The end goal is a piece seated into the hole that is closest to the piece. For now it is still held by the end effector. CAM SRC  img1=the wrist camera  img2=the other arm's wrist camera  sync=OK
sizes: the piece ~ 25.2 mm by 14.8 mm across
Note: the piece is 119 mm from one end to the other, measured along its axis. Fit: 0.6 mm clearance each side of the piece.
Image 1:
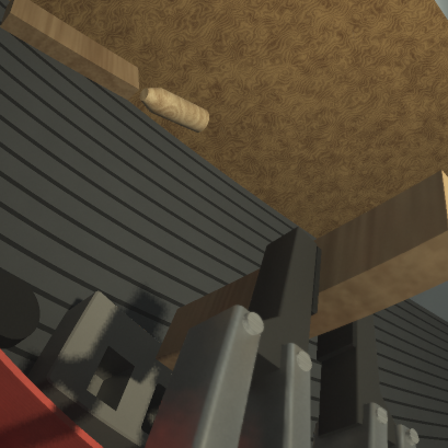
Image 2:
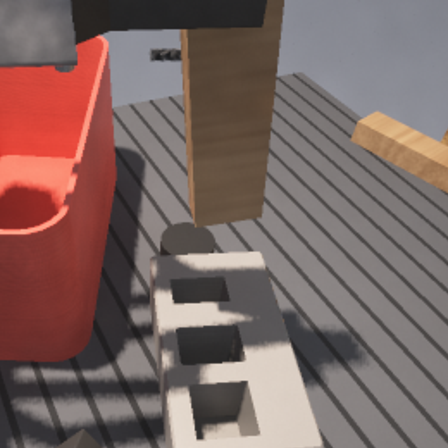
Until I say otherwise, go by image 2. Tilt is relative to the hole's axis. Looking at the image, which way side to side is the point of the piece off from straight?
Right
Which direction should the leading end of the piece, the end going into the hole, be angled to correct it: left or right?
left
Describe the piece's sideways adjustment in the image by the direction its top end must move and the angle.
Right, 7°
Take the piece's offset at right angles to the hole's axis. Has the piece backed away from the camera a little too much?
No
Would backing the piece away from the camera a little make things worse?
No
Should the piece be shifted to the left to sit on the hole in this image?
Yes
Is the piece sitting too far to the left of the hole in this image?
No
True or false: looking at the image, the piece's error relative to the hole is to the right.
True
